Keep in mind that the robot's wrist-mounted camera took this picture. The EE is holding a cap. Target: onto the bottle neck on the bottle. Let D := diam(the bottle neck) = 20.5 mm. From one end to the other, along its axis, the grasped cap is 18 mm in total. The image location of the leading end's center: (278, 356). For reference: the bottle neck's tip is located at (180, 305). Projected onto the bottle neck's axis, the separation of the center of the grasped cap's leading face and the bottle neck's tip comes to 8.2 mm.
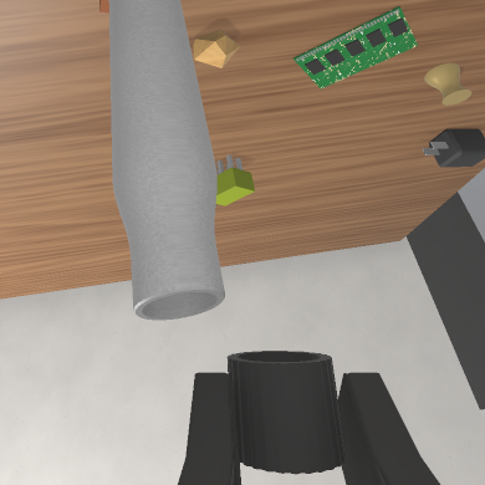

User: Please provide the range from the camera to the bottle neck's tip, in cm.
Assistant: 10.9 cm
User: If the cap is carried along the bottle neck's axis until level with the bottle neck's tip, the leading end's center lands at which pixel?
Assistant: (269, 319)
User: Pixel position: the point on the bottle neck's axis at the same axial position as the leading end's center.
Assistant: (185, 350)
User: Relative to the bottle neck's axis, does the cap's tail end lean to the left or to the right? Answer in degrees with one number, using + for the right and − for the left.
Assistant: -9
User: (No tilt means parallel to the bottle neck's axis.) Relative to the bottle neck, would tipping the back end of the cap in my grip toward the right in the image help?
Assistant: Yes
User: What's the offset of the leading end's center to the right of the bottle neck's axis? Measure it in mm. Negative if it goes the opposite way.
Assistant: 20.6
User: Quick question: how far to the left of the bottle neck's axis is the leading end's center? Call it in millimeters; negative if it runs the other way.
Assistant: -20.6
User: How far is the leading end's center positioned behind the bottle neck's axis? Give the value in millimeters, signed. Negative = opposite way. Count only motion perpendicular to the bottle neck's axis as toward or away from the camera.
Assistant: 27.9
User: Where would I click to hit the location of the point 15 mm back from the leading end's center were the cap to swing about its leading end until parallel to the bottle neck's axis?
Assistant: (297, 435)
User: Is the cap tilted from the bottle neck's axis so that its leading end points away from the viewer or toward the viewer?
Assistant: Toward
